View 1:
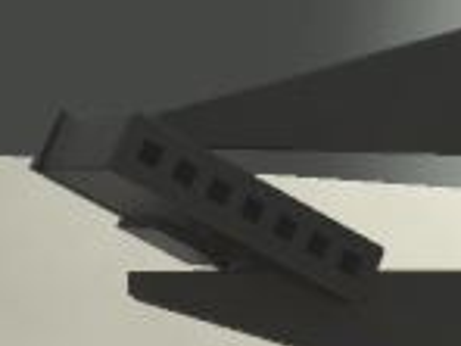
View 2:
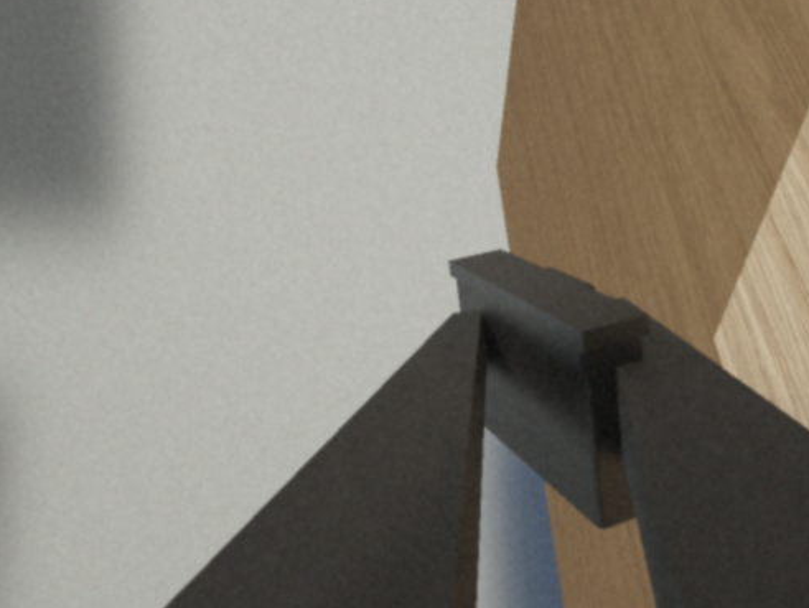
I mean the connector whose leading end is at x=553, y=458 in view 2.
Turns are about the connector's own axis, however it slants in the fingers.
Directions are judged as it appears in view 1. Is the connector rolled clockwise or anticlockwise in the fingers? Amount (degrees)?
25° clockwise
